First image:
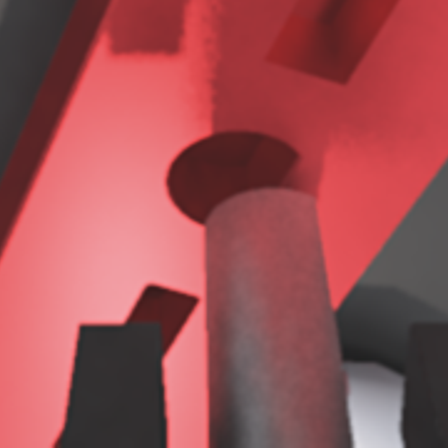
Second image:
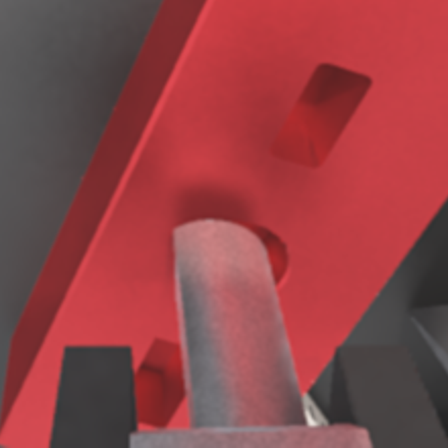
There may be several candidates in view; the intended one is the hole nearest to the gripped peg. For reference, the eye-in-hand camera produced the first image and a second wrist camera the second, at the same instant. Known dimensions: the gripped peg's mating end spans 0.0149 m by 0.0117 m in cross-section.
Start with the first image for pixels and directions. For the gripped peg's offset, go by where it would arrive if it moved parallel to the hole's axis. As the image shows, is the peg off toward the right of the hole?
Yes
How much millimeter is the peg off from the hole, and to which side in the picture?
3.1 mm to the right
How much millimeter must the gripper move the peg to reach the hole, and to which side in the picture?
3.1 mm to the left
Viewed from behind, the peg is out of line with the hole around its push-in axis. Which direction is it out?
Counterclockwise
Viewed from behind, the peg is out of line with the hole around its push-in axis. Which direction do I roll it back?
Clockwise
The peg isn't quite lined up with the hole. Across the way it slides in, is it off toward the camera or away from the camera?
away
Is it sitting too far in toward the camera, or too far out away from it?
Too far out away from it
